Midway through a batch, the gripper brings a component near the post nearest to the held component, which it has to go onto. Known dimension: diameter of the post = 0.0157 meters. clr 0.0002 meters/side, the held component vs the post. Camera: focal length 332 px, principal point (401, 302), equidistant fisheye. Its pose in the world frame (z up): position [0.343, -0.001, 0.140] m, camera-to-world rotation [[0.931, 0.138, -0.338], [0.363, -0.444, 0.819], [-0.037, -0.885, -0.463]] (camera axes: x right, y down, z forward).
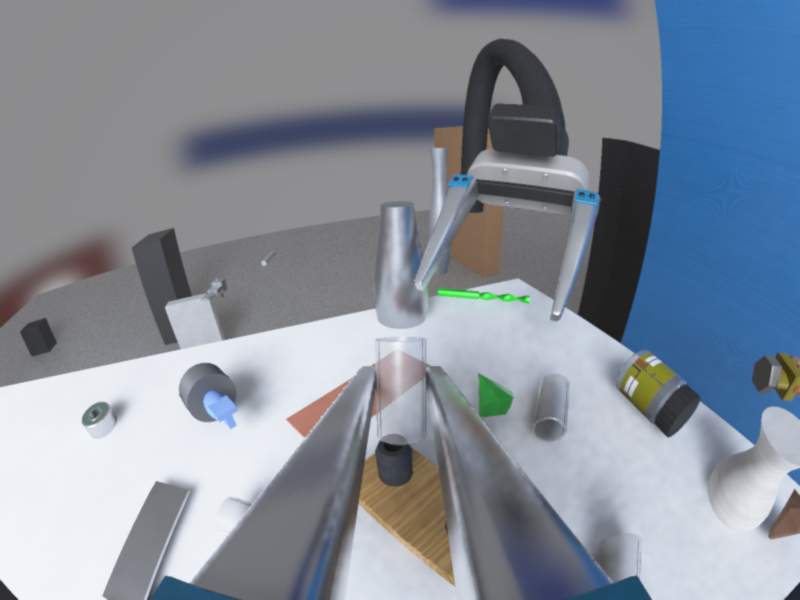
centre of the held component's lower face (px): (401, 435)
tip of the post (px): (392, 444)
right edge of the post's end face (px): (407, 443)
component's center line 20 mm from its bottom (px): (401, 384)
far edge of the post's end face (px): (392, 433)
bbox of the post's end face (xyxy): [378, 433, 407, 456]
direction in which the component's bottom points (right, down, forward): [0.01, 1.00, -0.01]

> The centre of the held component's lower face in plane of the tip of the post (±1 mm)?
no
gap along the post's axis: 11 mm
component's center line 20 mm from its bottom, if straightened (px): (399, 398)
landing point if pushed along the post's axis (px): (402, 452)

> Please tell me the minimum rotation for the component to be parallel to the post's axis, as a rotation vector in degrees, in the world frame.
[27, 9, 0]

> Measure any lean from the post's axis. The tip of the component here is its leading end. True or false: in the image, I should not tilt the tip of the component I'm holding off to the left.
True

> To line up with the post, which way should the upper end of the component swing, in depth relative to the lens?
Toward the lens

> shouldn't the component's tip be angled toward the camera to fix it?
no

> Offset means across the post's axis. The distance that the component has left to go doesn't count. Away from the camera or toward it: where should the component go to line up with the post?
Away from it

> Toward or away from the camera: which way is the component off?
Toward the camera

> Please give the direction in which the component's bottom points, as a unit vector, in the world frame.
[0.15, -0.45, -0.88]

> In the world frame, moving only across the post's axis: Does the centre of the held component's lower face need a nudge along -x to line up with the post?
yes

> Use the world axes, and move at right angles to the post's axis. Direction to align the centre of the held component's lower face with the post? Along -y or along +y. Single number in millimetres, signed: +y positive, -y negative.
2
